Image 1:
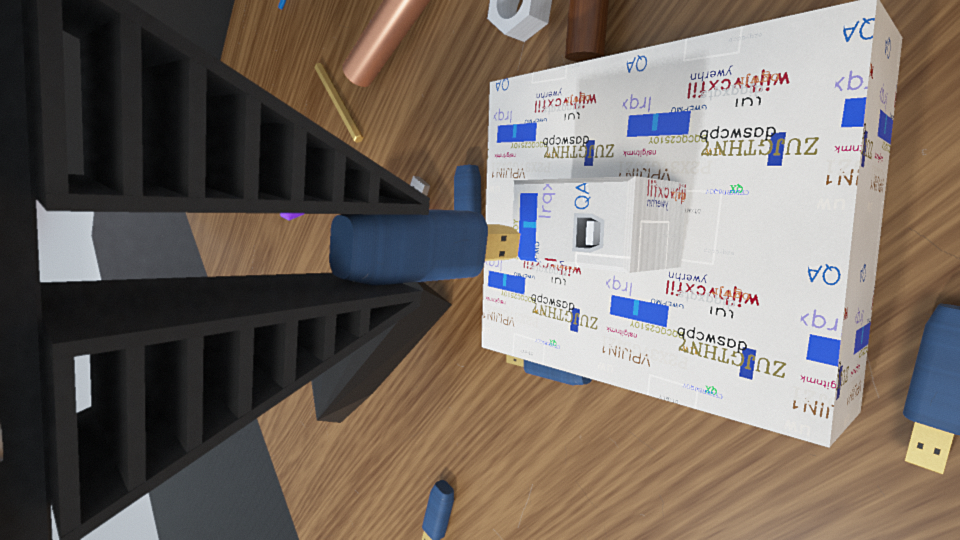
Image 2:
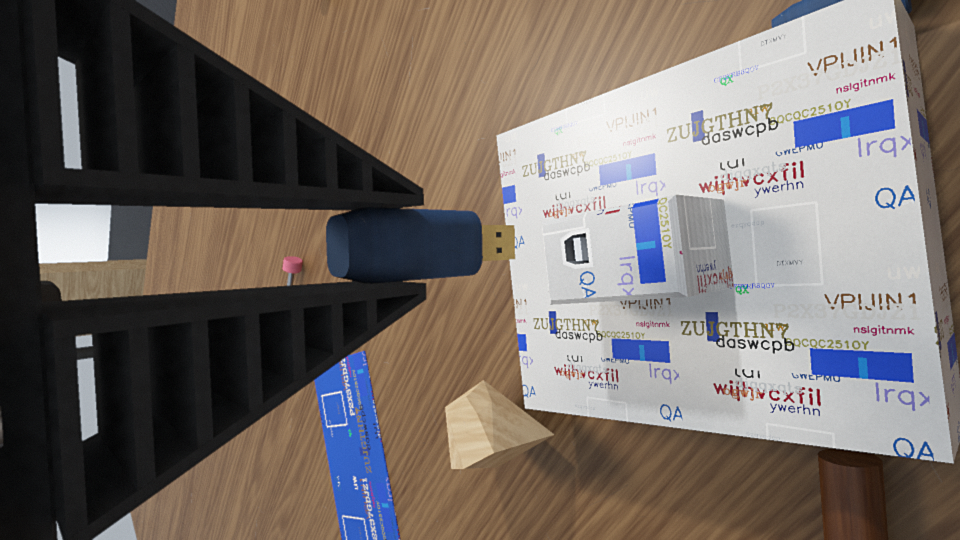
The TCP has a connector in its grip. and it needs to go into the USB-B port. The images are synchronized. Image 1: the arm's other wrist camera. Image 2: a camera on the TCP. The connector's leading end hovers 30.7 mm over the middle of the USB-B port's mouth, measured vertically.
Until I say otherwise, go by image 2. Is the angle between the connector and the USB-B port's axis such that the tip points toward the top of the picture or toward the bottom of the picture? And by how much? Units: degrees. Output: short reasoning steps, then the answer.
Tip at (504, 242)
30 mm back along its center line: (401, 244)
If it were straight, that would be at (401, 244)
The difference has a component of 0.0 px toward the bottom of the picture
At about 5.02 px/mm, that's 0.0 / 5.02 = 0.0 mm
Its rear end leans asin(0.0 / 30) = 0° that way
So: 0 degrees

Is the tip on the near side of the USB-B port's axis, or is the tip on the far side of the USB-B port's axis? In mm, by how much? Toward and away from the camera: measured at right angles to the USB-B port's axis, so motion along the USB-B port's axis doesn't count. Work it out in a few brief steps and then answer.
Image 2: tip at (504, 242), USB-B port at (576, 249)
Image 1: tip at (508, 242), USB-B port at (588, 233)
Let g be the gap along the axis, d the offset away from image 2's camera, and s the offset downward in image 2
s ≈ -2.4 mm
In image 2 it looks 16.8 mm out along the axis: 0.58 g + 0.81 d + 0.01 s = 16.8
In image 1 it looks 18.5 mm out along the axis: 0.56 g - 0.82 d - 0.13 s = 18.5
Solving: g = 30.7 mm, d = -1.2 mm
So: Near side, 1.2 mm

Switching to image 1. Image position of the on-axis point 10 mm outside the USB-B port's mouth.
(566, 233)

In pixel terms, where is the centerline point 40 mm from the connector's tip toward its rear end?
(360, 246)

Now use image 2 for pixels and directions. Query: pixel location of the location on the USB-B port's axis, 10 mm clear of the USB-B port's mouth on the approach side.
(554, 250)

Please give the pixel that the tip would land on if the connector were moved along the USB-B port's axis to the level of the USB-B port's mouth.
(579, 240)

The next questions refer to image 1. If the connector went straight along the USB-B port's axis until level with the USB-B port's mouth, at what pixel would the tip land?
(583, 241)

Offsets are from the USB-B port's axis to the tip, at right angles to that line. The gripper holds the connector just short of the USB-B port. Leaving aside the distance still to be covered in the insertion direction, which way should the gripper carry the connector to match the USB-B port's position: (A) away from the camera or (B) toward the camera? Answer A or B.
B
